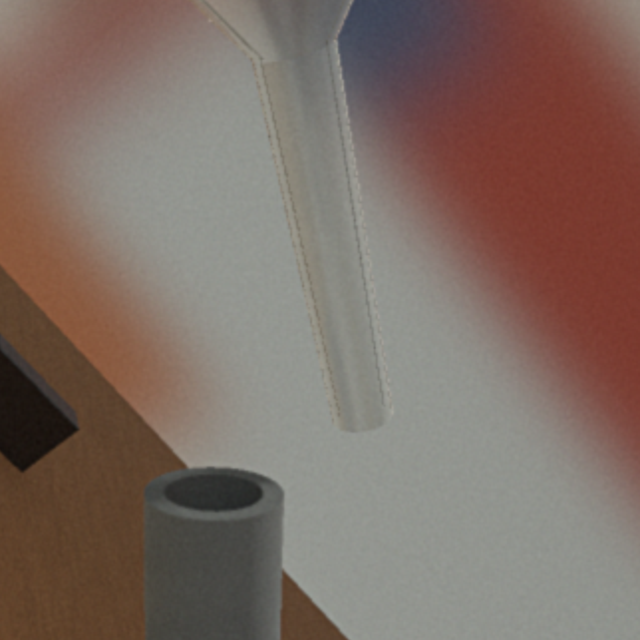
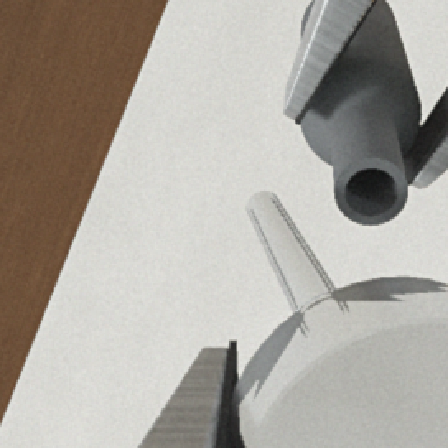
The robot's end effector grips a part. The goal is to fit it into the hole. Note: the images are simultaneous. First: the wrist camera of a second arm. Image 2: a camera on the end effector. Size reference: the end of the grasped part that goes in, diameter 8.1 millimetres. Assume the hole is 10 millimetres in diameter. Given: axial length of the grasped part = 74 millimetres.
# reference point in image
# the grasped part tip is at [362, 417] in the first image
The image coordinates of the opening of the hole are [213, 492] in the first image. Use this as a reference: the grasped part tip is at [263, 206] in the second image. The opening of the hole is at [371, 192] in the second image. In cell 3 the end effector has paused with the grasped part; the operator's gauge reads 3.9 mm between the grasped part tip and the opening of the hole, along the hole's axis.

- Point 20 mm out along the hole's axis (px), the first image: [215, 298]
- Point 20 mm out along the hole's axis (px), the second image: [378, 240]
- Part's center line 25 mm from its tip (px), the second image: [298, 270]
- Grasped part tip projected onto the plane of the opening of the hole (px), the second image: [263, 197]
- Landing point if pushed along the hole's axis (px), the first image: [361, 450]
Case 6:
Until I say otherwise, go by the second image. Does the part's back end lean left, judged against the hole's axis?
No
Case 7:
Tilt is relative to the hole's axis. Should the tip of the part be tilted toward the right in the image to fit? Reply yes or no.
yes
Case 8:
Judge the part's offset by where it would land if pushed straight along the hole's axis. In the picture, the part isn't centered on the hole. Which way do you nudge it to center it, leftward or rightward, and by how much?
Rightward, 20.3 mm
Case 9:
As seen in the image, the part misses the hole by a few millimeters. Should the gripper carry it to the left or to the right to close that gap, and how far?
To the right, 20.3 mm
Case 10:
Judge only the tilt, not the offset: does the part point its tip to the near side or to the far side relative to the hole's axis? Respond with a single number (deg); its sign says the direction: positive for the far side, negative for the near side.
-1
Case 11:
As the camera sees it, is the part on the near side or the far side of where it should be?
the far side
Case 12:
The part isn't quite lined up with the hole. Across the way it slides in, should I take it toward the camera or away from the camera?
toward
